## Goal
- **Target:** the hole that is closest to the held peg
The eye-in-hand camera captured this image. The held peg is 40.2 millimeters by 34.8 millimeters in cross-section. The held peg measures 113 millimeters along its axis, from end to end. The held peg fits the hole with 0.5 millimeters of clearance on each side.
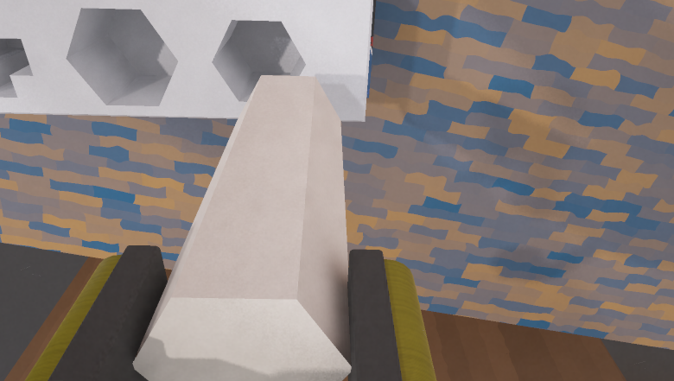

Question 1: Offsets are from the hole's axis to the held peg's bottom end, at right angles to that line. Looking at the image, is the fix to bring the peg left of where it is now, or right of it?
The fix is to bring it left.
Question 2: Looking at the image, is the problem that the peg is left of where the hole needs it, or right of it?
It's right of it.
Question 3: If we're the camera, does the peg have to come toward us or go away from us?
toward us
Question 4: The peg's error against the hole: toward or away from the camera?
Away
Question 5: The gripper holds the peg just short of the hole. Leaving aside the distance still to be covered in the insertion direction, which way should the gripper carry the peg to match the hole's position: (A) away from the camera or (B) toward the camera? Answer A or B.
B
